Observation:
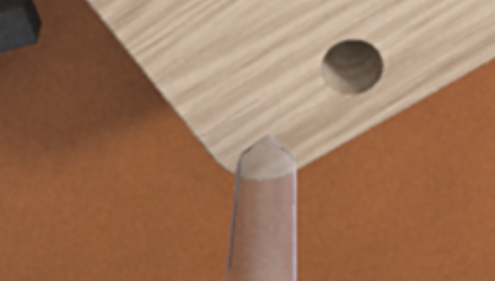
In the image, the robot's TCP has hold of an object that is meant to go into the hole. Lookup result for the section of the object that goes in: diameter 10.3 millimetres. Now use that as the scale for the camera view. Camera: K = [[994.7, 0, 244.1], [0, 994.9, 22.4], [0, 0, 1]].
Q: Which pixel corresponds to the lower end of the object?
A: [267, 141]

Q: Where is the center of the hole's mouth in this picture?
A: [352, 67]

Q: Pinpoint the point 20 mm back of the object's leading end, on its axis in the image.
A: [264, 204]

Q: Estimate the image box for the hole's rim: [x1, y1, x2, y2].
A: [321, 38, 383, 95]

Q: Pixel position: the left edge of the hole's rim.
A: [321, 71]

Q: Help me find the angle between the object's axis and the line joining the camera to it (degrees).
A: 31

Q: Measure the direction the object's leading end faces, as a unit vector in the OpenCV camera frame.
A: [0.05, -0.41, 0.91]

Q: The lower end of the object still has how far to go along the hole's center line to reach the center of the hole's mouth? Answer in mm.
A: 15 mm

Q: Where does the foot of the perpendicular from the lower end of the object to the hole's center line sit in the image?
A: [360, 103]

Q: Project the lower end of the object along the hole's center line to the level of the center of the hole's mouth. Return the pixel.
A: [266, 102]

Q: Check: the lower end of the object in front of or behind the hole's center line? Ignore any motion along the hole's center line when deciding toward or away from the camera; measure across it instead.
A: Behind

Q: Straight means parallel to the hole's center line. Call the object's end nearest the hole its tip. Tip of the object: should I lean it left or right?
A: Left.

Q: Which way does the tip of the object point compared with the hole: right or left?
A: Right

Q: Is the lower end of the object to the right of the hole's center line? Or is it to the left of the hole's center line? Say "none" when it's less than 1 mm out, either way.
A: Left

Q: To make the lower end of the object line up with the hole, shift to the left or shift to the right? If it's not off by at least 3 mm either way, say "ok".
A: Right
